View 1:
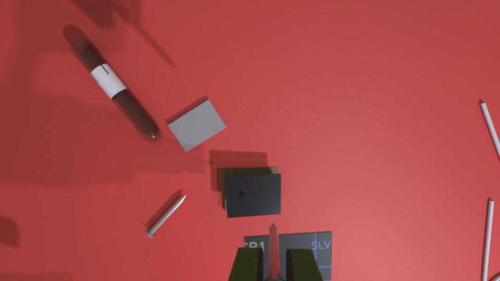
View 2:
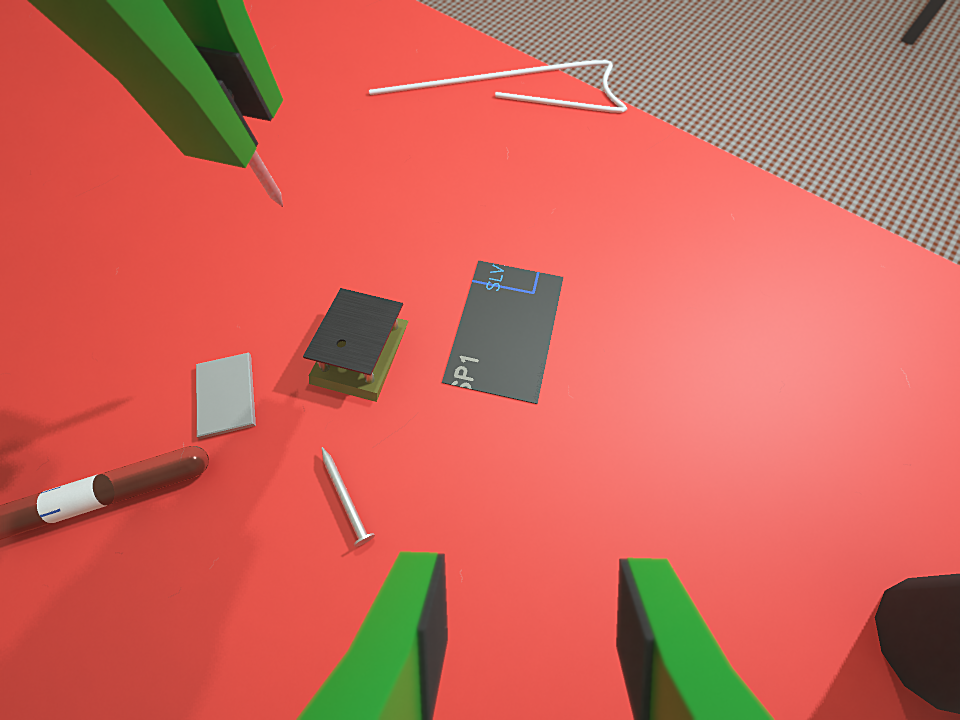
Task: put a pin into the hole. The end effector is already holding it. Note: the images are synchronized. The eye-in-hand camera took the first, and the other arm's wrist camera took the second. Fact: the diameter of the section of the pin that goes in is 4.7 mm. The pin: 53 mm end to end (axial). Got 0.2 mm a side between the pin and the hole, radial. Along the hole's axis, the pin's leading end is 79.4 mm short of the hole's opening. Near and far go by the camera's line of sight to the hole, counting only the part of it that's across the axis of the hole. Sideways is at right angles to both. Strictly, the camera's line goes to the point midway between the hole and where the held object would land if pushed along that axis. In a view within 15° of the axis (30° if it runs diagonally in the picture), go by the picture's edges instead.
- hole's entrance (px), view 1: [241, 193]
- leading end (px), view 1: [273, 223]
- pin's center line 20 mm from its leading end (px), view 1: [273, 242]
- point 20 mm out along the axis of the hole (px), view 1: [243, 203]
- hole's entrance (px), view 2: [341, 343]
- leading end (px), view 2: [282, 206]
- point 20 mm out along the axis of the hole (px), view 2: [332, 321]
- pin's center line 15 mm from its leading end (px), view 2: [266, 181]
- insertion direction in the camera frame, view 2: [-0.02, 0.52, 0.85]
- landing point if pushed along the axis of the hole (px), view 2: [327, 320]
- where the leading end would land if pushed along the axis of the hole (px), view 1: [254, 178]
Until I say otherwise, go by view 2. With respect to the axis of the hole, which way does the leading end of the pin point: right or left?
right
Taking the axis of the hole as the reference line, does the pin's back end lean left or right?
left
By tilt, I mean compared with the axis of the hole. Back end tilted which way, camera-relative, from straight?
Toward the camera.
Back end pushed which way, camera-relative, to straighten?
Away from the camera.
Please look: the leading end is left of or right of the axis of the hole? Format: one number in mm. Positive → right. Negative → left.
-2.5
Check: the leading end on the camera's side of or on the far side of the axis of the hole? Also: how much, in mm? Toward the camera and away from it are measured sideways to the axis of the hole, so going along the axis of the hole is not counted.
17.4 mm to the far side
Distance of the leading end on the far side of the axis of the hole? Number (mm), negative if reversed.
17.4
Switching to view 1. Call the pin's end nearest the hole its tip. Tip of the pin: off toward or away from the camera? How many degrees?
Away, 3.2°
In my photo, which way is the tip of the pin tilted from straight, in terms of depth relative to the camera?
Away from the camera
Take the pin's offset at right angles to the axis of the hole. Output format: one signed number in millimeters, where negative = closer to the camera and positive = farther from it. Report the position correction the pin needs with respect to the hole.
9.7
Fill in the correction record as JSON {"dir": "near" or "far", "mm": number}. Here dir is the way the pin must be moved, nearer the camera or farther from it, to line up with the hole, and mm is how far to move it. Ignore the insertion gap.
{"dir": "far", "mm": 9.7}
